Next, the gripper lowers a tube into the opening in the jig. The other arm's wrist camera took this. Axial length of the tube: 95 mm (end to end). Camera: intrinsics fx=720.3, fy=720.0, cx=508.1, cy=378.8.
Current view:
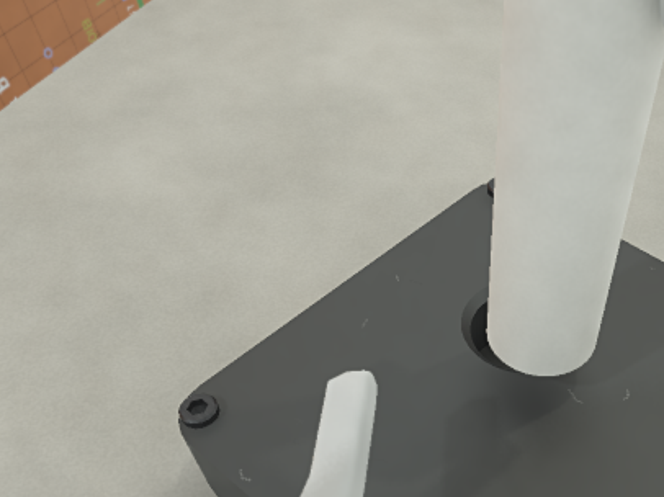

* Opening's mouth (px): (524, 324)
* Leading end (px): (541, 332)
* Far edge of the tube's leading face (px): (546, 294)
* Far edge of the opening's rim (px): (529, 286)
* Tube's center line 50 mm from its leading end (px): (576, 90)
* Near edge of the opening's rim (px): (518, 365)
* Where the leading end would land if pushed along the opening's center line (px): (536, 367)
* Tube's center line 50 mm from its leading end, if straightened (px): (576, 90)
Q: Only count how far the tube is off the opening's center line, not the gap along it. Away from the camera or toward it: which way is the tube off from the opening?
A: toward
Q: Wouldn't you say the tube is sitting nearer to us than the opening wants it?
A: Yes
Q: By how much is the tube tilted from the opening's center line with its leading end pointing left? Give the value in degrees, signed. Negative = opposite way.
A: 0.0
